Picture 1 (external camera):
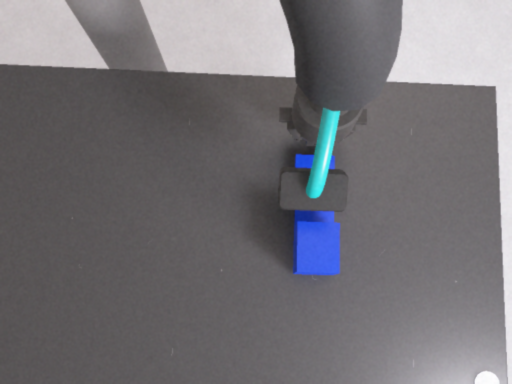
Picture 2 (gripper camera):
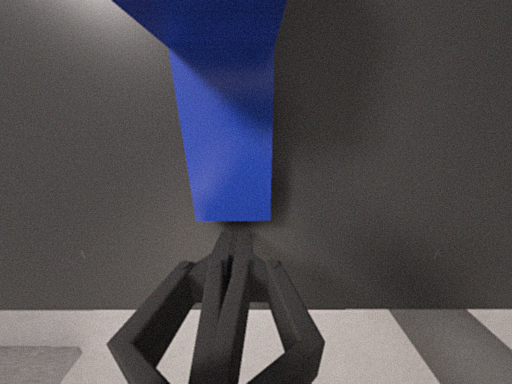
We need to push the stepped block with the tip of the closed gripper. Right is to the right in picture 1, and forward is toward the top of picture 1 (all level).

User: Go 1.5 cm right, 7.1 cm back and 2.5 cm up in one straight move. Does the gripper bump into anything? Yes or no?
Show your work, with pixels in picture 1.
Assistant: Path of the gripper's tip: [314, 137] to [333, 194]
Height above the table: 0.5 cm to 3.1 cm
After 1.5 cm, a finger hits the stepped block at [326, 155].
Answer: Yes
